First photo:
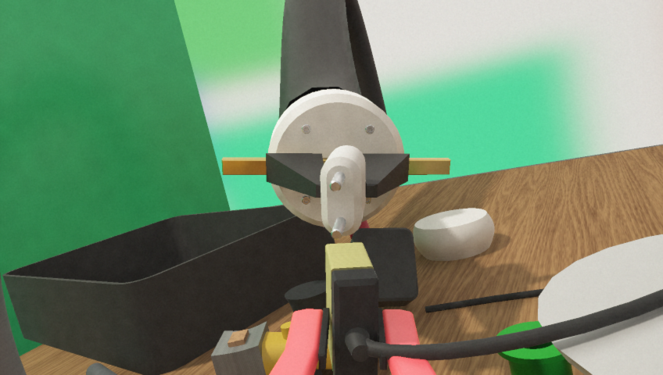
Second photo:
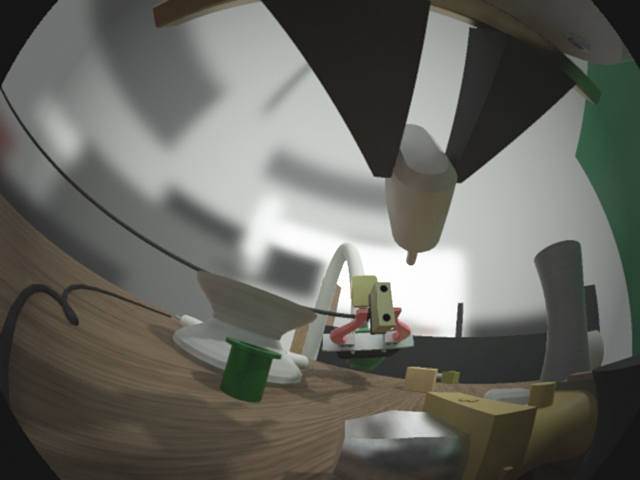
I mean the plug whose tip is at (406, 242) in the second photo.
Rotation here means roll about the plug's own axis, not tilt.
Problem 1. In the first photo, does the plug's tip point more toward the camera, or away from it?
toward
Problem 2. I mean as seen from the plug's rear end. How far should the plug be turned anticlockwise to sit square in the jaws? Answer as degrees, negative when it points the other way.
2
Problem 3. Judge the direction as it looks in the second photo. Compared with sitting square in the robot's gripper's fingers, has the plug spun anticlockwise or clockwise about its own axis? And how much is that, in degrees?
clockwise, 2 degrees
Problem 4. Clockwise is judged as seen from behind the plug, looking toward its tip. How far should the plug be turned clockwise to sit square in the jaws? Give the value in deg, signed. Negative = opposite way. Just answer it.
-2
